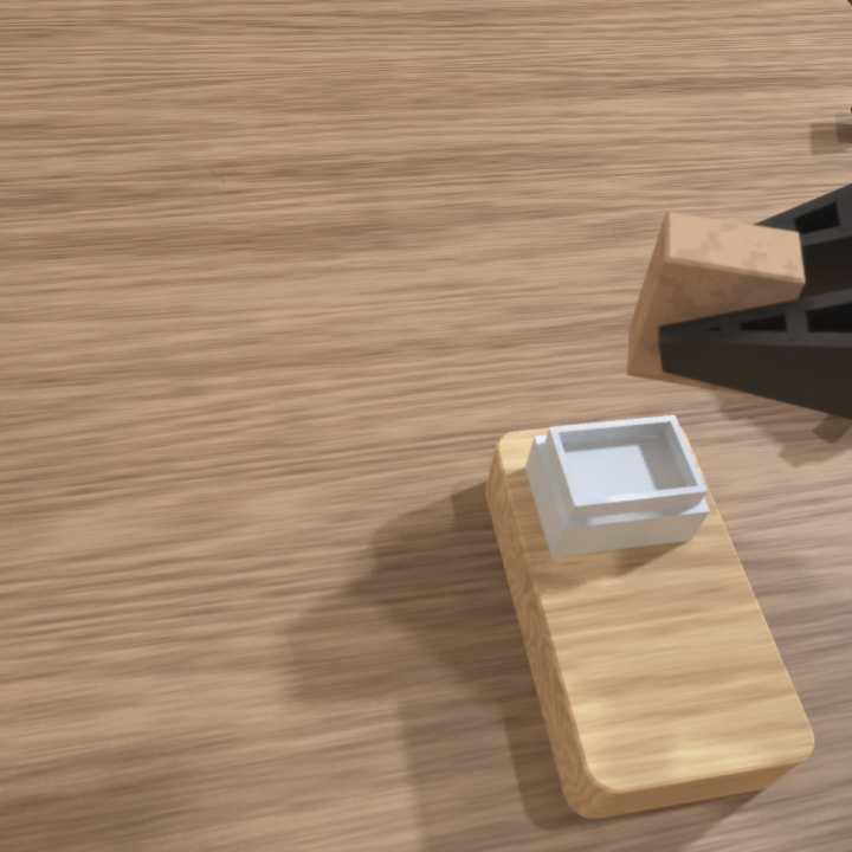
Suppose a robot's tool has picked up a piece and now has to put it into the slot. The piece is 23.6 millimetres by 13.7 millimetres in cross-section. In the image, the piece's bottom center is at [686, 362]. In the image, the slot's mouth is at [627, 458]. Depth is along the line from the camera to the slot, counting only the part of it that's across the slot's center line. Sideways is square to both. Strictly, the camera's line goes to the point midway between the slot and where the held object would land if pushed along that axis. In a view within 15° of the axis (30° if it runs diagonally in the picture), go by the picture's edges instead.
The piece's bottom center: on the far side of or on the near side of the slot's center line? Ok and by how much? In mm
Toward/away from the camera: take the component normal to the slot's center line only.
3 mm to the near side
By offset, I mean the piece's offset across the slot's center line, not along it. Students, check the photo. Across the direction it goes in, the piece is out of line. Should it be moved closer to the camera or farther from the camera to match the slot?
Farther
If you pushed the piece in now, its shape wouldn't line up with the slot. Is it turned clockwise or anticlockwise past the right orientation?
It's turned clockwise past it.
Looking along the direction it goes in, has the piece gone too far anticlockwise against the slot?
No
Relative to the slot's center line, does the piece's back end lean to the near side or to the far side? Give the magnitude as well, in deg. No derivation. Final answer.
1° to the far side
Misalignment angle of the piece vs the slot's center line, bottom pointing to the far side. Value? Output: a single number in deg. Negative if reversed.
-1
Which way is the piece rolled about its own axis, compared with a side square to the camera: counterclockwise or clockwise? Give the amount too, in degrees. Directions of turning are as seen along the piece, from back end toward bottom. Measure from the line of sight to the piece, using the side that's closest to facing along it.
15° counterclockwise
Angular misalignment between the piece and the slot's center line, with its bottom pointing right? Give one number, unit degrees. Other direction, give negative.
+3
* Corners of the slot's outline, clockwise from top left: [557, 432], [670, 421], [698, 485], [580, 499]
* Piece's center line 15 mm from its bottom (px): [708, 307]
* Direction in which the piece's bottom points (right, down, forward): [-0.06, 0.63, 0.77]
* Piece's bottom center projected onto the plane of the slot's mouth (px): [633, 472]
